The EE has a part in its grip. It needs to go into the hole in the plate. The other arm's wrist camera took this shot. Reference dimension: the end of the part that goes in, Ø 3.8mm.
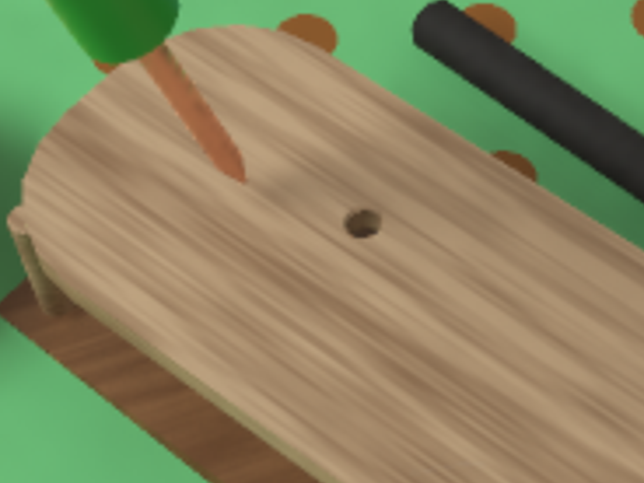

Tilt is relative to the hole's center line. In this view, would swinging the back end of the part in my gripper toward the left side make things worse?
Yes
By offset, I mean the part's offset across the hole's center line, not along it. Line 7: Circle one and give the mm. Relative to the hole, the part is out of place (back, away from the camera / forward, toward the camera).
Back, away from the camera, 8.2 mm
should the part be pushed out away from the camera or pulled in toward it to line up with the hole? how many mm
pulled in toward the camera, 8.2 mm
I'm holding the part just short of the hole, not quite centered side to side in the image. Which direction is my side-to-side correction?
Rightward.
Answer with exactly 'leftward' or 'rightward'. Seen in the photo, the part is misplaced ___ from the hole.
leftward
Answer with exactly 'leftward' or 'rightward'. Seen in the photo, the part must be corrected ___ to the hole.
rightward
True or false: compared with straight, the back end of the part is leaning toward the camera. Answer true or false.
true
